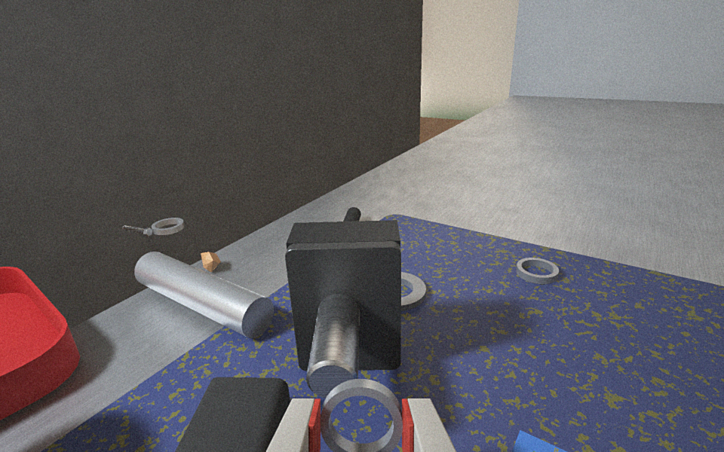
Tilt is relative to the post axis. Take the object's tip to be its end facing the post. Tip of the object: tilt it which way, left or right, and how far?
3° to the left

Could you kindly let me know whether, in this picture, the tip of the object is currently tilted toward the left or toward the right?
The tip is tilted toward the right.

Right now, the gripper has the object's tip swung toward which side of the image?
Right

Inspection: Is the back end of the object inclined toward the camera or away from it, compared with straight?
The back end is inclined 15° toward the camera.

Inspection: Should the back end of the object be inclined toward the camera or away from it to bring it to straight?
The back end should be inclined 15° away from the camera.

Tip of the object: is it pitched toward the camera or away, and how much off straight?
Away, 15°

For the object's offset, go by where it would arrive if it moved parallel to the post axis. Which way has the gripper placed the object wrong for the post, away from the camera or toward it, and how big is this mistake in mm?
Toward the camera, 2.7 mm.

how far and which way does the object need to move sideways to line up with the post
12.6 mm left

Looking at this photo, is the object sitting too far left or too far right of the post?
It's sitting too far right.
